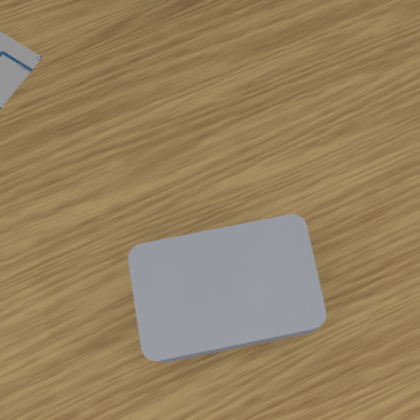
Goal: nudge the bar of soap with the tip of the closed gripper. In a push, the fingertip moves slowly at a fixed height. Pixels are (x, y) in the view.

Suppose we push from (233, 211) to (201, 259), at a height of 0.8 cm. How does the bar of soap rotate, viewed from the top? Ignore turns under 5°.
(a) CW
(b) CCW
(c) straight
b
